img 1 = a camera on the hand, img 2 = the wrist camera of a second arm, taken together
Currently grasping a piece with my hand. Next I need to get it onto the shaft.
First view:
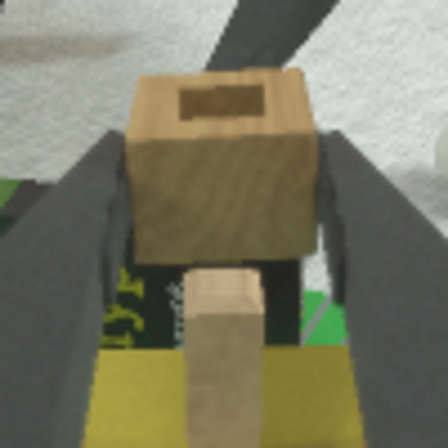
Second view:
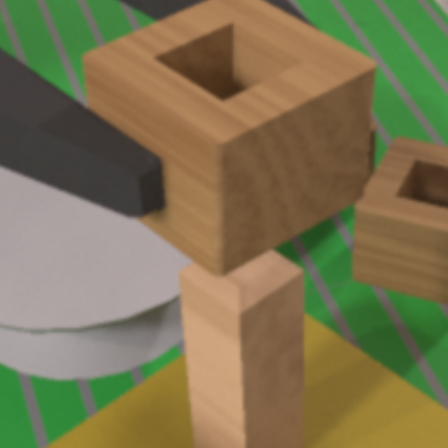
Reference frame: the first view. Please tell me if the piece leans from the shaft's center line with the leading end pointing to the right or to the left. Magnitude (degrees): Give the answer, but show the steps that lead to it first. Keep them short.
Leading end at (227, 220)
10 mm back along its center line: (223, 151)
If it were straight, that would be at (227, 151)
The difference has a component of 4.2 px to the left
At about 7.8 px/mm, that's 4.2 / 7.8 = 0.5 mm
Its rear end leans asin(0.5 / 10) = 3° that way, so its leading end points to the right
=> Right, 3°
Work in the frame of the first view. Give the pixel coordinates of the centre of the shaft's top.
(222, 281)
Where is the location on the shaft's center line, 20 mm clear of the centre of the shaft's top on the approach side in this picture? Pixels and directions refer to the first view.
(222, 149)
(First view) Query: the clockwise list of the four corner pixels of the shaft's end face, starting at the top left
(197, 269), (246, 268), (249, 294), (197, 295)
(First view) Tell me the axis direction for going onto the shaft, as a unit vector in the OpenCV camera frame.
[0.00, 0.94, 0.35]
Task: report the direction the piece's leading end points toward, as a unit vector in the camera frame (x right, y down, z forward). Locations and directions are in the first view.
[0.05, 0.93, 0.35]
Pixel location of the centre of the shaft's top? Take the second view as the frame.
(240, 259)
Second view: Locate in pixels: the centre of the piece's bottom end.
(228, 192)
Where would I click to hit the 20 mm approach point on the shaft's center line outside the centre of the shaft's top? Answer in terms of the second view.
(233, 119)
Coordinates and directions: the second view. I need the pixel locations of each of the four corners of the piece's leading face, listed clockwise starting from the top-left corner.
(90, 187), (237, 115), (368, 197), (217, 281)
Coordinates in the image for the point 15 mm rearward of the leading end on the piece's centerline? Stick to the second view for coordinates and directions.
(228, 75)
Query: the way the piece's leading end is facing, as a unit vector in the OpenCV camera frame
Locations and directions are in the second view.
[0.03, 0.71, 0.70]
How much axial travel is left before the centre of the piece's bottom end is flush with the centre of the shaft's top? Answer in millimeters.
10.1 mm
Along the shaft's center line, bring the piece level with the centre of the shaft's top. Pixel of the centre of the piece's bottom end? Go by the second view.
(231, 258)
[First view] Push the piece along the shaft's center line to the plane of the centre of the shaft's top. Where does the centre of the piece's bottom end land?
(227, 284)
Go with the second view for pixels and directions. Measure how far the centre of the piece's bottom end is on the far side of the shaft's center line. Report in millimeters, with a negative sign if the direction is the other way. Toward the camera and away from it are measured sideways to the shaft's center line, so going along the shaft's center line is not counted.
0.2
